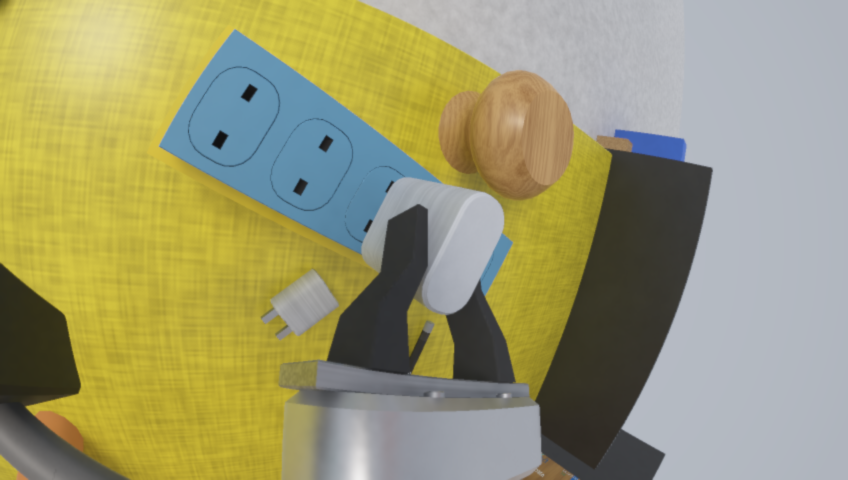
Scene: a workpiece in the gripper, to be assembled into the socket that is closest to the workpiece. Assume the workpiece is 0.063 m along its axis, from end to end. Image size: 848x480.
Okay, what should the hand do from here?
Tilt the workpiece's tail end 2 degrees further from the camera, pivoting on its tip. Twist it 3 degrees clockwise, as seen from its tail end. Move the workpiece 5 mm toward the top of the picture and 4 mm further from the camera. Then slide it straight in.
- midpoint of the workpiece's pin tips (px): [378, 216]
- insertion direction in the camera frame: [-0.59, -0.27, 0.77]
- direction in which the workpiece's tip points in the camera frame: [-0.56, -0.25, 0.79]
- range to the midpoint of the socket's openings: 16.6 cm
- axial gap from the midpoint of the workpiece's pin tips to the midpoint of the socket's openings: 8 mm
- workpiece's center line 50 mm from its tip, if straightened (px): [447, 247]
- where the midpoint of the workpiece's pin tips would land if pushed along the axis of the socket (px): [370, 213]
